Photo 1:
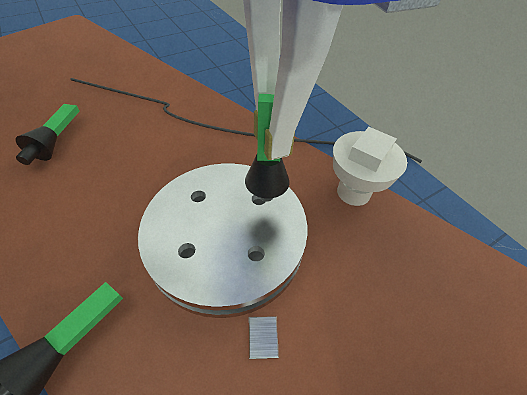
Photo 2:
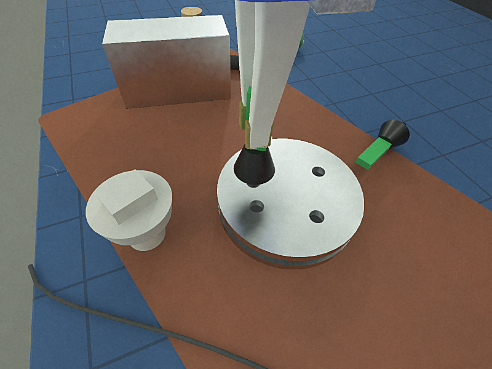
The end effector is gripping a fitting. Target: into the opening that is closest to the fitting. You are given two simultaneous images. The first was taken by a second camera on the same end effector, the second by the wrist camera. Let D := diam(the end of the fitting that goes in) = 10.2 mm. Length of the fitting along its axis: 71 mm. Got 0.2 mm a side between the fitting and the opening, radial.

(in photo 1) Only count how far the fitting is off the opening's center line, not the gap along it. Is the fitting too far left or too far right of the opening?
right
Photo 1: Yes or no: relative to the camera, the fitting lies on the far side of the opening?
No
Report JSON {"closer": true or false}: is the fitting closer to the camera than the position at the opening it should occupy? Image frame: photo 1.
{"closer": true}
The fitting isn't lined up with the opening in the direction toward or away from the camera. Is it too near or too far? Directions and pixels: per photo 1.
Too near
